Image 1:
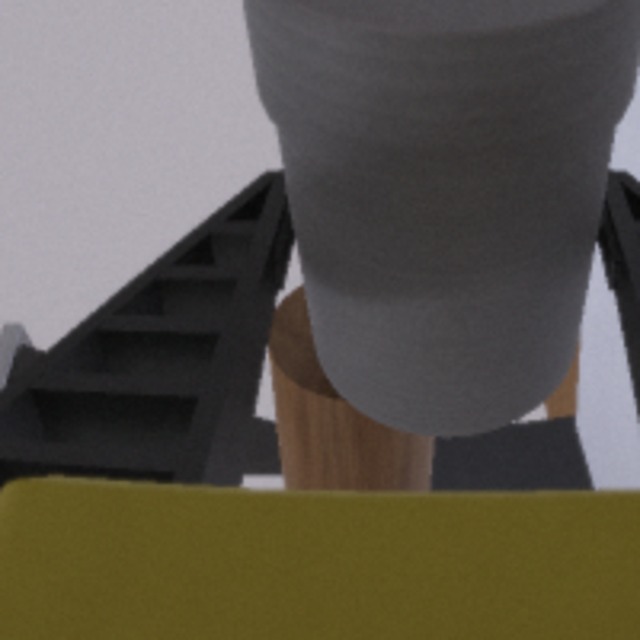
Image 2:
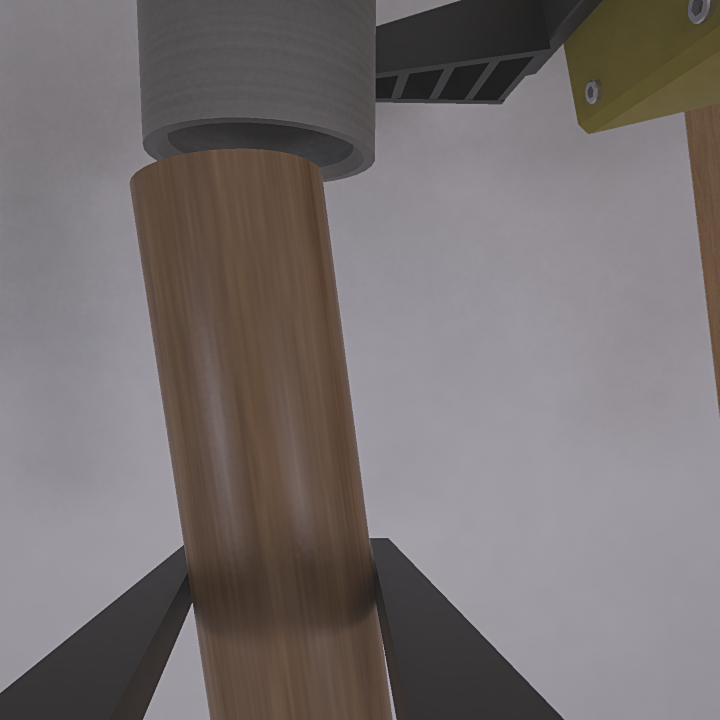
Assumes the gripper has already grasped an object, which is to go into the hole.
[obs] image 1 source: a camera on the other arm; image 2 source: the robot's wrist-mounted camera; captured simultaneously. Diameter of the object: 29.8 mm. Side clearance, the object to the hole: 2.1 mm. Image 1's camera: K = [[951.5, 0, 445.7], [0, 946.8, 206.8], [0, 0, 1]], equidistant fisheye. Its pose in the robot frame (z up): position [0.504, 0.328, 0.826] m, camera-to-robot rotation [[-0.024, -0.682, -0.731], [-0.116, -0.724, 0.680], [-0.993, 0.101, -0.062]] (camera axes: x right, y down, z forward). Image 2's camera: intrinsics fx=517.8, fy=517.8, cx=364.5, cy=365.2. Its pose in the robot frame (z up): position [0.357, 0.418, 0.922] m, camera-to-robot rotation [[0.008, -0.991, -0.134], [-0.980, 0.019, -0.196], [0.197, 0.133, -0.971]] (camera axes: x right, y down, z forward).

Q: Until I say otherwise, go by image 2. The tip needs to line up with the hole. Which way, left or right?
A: right
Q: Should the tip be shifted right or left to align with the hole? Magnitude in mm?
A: right, 6 mm
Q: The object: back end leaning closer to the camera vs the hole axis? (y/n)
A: yes
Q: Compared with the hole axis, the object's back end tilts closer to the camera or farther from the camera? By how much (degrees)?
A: closer, 5°
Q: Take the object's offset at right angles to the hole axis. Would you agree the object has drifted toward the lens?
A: Yes
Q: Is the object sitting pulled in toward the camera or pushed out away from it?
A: Pulled in toward the camera, 15 mm.
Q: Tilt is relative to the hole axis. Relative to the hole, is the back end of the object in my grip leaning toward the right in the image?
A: Yes
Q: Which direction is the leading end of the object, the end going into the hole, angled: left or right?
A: left
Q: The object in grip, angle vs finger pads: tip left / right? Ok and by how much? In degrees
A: left, 7°
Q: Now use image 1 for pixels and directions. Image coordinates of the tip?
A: (355, 332)
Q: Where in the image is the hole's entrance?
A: (446, 321)
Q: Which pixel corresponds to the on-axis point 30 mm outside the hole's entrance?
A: (446, 417)
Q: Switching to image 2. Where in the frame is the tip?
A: (230, 184)
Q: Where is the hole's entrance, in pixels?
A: (263, 158)
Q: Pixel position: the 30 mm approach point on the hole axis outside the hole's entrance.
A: (266, 317)
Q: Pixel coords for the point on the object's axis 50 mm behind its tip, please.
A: (272, 487)
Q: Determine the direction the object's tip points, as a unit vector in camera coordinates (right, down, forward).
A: [-0.13, -0.99, -0.06]
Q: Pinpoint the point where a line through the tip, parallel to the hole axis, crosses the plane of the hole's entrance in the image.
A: (228, 130)
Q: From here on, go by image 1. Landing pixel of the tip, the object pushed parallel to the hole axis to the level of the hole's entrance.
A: (351, 302)
